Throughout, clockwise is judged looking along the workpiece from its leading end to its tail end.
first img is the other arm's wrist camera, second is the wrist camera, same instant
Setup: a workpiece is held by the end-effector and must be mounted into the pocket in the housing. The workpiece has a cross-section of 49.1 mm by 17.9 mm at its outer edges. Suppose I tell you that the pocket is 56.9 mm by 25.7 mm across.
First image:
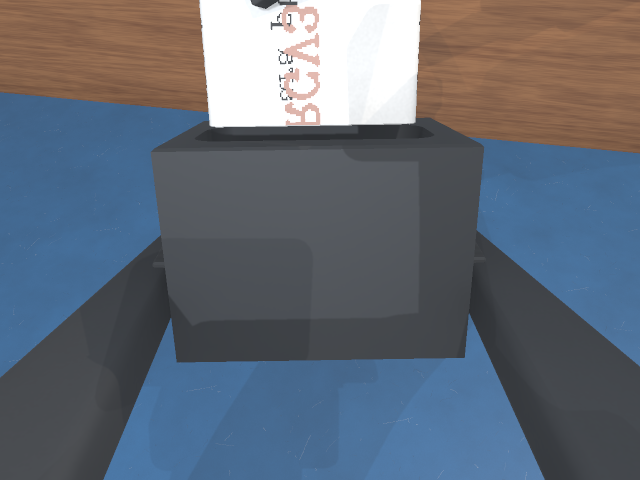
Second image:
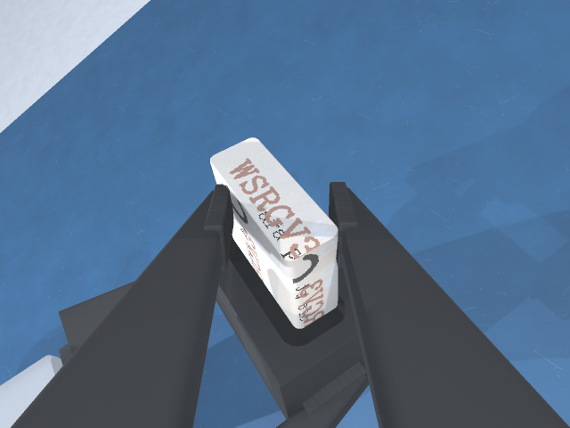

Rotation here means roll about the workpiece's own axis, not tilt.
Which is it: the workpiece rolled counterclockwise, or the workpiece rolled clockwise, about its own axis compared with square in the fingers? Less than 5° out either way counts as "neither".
clockwise
